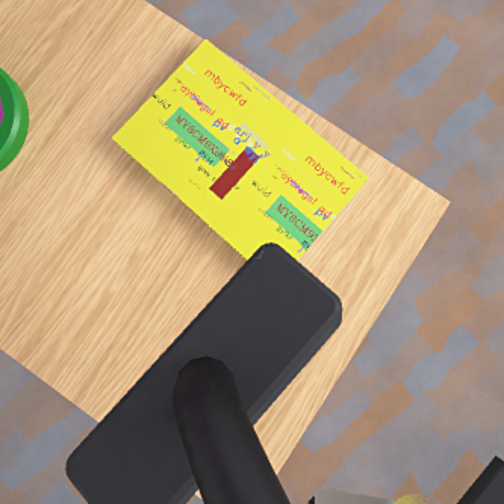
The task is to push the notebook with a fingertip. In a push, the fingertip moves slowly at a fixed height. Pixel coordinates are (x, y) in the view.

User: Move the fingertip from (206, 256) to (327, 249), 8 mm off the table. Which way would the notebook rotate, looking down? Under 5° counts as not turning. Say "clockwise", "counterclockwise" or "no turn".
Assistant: counterclockwise
